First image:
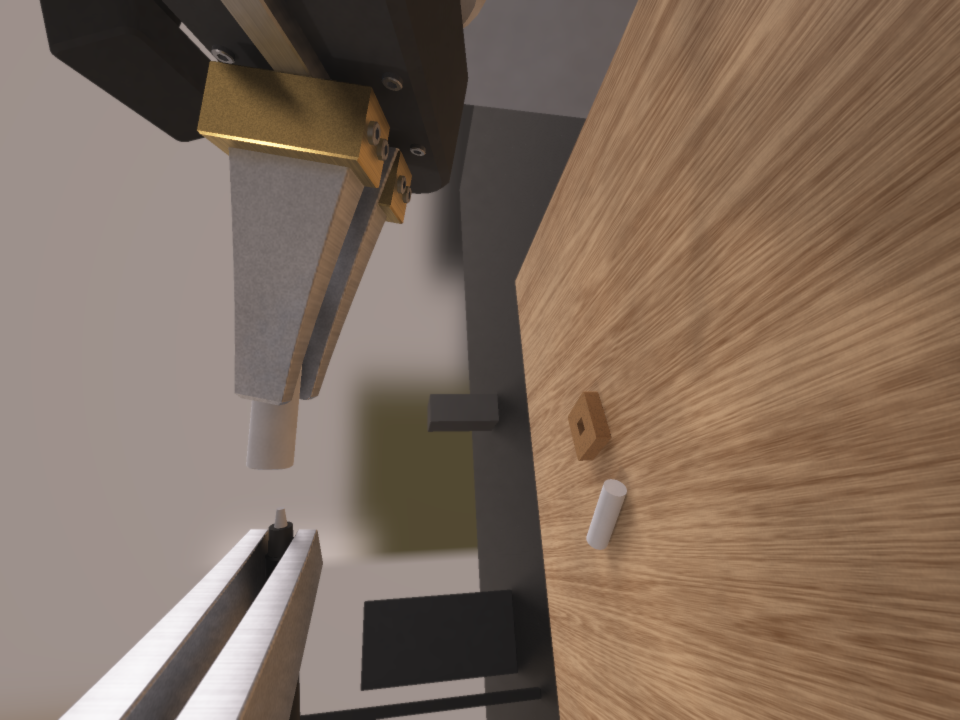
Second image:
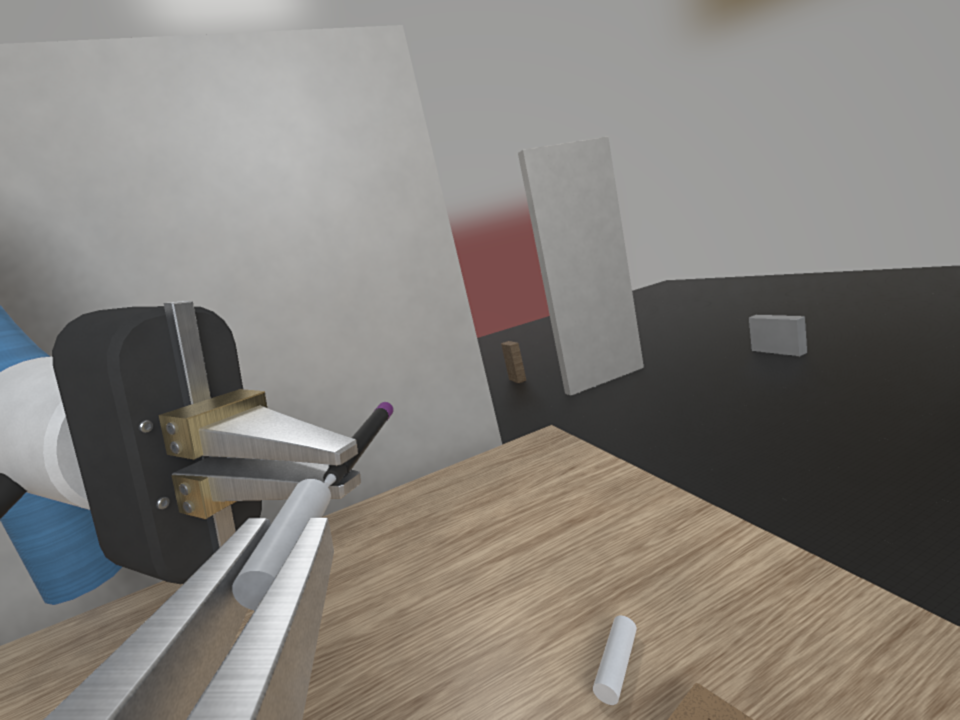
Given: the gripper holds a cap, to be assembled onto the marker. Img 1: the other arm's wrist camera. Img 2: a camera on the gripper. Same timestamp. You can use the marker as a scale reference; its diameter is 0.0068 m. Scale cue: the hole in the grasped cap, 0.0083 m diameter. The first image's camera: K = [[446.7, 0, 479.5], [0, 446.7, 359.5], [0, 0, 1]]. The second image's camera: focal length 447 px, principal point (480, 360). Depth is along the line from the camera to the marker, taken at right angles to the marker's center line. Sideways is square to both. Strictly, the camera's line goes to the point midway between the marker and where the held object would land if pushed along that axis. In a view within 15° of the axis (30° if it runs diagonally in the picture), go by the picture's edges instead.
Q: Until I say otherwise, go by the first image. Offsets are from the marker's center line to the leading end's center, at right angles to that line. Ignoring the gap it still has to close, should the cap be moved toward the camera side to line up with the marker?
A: Yes
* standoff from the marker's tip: 12 mm
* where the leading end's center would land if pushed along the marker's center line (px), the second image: (326, 477)
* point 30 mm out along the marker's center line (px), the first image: (278, 400)
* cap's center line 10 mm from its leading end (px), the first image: (273, 429)
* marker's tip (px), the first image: (280, 508)
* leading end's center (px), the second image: (312, 494)
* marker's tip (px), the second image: (326, 484)
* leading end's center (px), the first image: (270, 465)
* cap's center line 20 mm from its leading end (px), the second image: (290, 533)

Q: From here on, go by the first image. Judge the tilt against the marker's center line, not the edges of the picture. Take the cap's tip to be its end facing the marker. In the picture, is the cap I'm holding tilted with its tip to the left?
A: Yes
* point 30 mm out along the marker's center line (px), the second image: (286, 534)
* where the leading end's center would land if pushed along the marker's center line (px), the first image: (271, 507)

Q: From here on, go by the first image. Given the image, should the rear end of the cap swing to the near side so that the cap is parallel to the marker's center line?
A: yes
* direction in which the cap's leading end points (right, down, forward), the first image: [-0.07, 1.00, -0.04]
